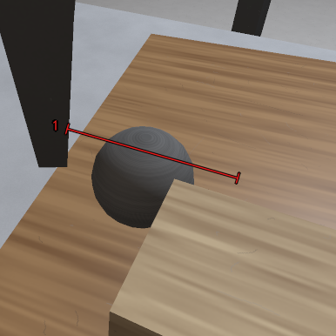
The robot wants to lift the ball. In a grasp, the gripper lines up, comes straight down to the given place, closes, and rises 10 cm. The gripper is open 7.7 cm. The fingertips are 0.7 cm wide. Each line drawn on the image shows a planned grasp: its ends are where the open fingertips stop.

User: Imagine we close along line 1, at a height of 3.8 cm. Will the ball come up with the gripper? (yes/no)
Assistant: no
